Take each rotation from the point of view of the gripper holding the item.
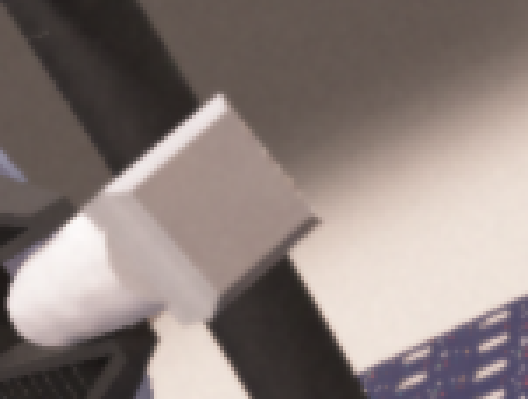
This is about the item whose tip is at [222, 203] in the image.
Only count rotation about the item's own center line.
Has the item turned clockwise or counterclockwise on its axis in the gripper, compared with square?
Clockwise

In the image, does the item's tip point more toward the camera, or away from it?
Toward

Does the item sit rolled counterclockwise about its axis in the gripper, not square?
No
